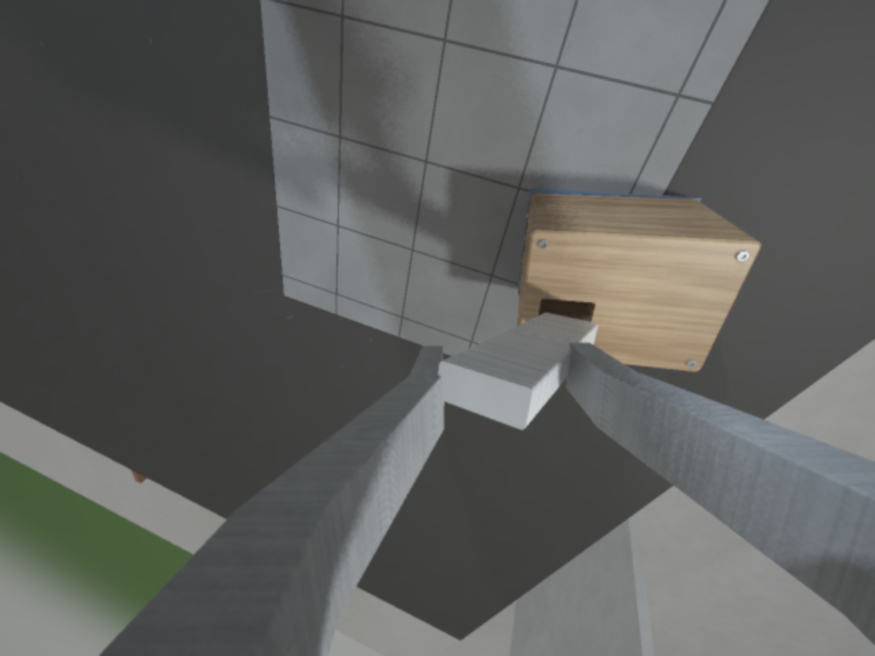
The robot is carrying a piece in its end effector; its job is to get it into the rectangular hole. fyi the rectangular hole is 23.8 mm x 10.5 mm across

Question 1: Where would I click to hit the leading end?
(567, 328)
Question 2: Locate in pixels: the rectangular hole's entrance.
(566, 310)
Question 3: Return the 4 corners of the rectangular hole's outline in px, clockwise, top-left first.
(541, 298), (596, 302), (591, 322), (537, 318)
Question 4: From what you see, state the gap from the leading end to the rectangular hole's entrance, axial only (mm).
9.6 mm
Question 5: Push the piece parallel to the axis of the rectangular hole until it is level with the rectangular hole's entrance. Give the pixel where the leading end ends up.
(566, 317)
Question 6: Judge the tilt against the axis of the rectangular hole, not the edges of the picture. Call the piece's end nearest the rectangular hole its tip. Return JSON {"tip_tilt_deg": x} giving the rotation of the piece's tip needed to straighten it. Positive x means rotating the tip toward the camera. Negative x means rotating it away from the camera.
{"tip_tilt_deg": 24.9}
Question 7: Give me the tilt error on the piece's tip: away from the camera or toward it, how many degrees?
Away from the camera, 24.9°
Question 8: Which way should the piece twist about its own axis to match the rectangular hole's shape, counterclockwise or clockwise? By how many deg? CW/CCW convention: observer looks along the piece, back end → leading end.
0.0°
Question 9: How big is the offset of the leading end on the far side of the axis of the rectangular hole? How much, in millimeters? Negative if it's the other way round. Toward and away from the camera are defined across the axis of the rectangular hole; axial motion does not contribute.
+3.8
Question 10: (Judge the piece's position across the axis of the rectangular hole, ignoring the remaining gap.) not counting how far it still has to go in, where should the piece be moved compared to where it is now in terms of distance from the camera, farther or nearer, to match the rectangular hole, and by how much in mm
nearer, 3.8 mm
